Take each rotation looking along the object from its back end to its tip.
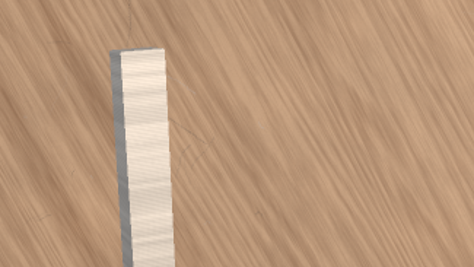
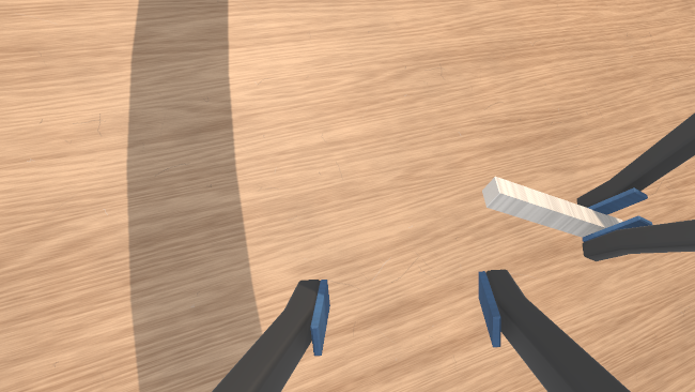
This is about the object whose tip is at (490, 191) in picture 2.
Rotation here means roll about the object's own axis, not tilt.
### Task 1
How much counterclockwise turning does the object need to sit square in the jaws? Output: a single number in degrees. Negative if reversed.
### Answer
16

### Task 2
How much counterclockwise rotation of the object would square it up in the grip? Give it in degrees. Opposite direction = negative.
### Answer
16
